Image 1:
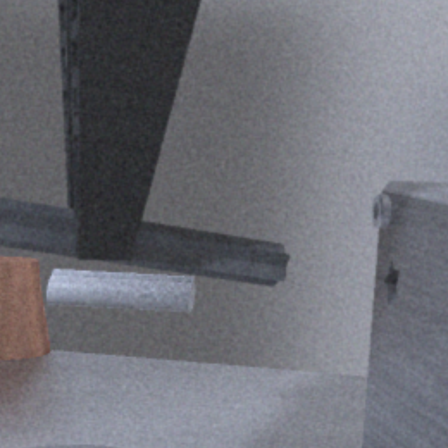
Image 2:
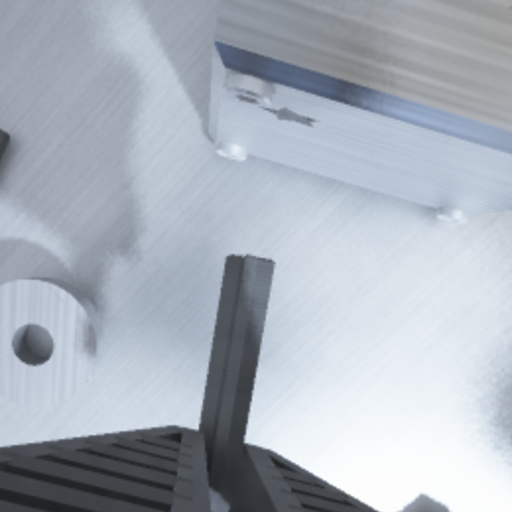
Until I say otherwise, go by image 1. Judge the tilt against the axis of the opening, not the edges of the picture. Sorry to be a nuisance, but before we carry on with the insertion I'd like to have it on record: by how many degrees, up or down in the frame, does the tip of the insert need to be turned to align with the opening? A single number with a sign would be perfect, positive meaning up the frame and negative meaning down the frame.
+7°
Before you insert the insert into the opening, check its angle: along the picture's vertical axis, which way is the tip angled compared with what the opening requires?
Down
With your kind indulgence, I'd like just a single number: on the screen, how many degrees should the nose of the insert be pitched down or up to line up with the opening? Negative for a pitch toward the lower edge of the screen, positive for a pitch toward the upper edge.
+7°
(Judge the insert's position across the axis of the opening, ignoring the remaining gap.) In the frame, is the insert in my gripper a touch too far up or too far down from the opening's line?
up
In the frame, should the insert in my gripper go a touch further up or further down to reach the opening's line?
down
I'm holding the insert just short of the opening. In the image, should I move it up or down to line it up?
down
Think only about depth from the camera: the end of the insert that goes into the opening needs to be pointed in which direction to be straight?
Toward the camera
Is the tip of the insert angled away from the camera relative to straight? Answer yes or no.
yes
